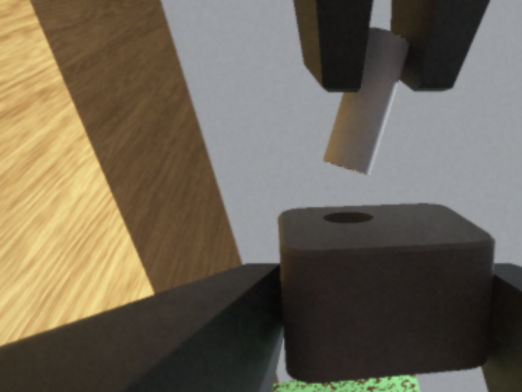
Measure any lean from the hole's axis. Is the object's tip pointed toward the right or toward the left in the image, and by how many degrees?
Toward the left, 18°
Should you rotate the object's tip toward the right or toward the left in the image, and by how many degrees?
Toward the right, 18°
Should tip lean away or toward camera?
away
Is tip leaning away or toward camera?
toward
